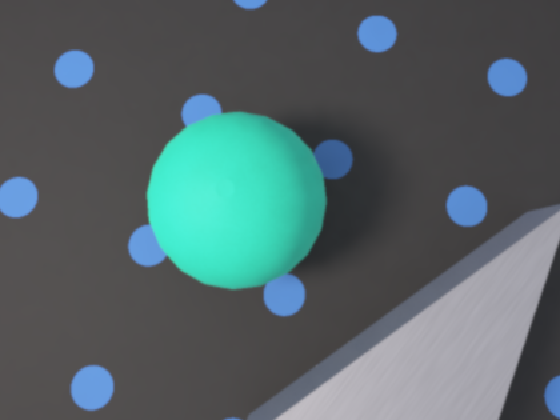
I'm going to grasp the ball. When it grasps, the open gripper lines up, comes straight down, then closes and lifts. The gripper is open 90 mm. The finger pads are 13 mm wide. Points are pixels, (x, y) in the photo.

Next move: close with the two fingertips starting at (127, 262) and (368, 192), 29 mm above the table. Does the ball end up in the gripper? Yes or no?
Yes
